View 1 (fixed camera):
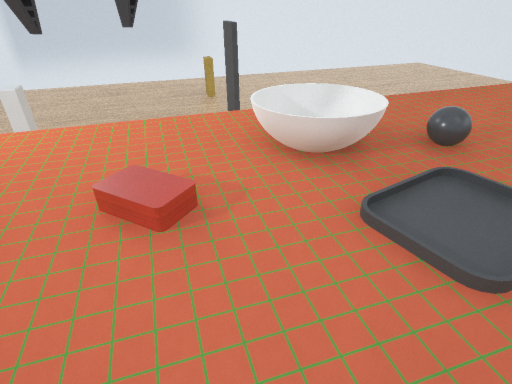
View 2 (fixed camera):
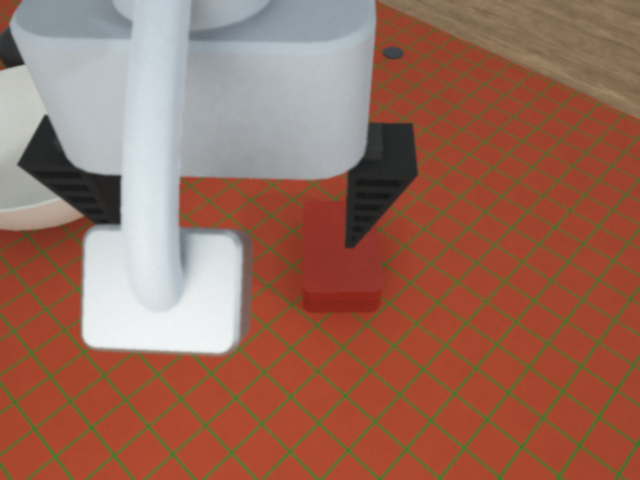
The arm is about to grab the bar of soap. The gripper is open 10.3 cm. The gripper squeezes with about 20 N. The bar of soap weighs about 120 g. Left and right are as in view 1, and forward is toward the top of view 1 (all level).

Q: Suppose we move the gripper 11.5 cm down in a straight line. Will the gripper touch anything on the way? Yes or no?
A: No
